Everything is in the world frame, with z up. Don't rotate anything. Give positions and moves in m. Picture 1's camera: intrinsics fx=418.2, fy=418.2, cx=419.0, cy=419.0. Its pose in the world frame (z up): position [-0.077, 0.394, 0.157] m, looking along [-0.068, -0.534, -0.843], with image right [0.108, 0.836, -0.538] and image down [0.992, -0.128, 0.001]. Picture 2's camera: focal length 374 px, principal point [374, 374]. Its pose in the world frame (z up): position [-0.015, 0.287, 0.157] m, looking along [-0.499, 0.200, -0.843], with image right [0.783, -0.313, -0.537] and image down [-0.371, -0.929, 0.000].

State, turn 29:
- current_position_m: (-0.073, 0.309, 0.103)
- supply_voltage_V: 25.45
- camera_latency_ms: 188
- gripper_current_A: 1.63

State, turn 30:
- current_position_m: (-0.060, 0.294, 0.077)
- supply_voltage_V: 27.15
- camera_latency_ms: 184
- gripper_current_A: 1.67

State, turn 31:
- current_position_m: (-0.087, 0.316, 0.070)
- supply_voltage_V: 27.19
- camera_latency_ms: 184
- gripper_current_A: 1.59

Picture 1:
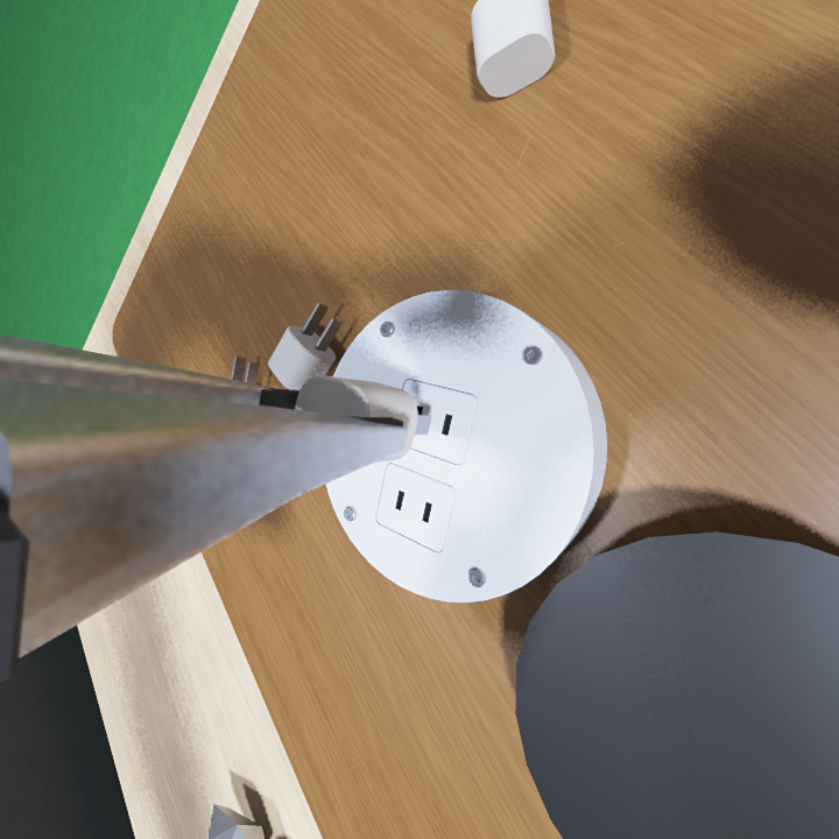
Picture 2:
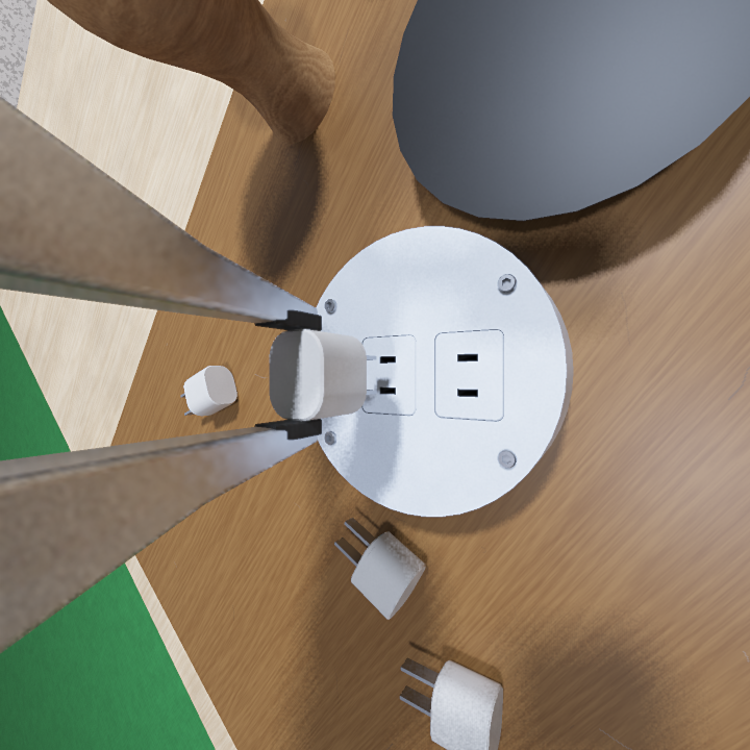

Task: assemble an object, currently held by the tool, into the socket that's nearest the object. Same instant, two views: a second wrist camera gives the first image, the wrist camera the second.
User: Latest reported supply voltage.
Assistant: 27.19 V

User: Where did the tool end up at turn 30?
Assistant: (-0.060, 0.294, 0.077)

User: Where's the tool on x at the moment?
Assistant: -0.087

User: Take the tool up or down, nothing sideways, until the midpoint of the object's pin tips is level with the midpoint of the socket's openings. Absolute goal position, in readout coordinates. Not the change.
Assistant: (-0.087, 0.316, 0.057)
